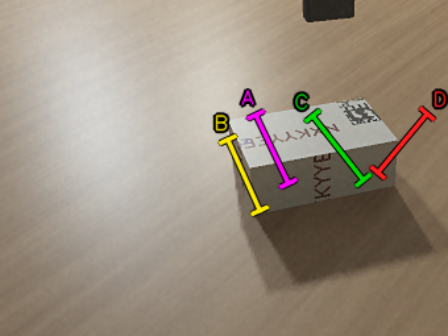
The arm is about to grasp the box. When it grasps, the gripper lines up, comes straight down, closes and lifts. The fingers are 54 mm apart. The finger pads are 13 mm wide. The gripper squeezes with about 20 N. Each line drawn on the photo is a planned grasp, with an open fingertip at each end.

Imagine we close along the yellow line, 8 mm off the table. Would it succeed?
Yes
